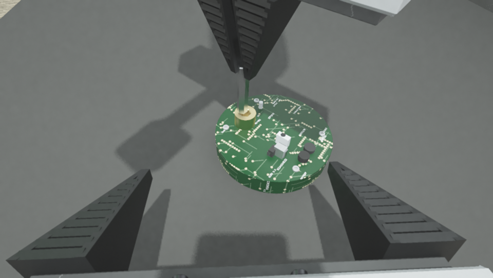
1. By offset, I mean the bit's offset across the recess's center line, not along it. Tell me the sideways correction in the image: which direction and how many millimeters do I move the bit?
Right, 2.2 mm

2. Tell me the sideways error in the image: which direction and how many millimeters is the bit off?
Left, 2.2 mm
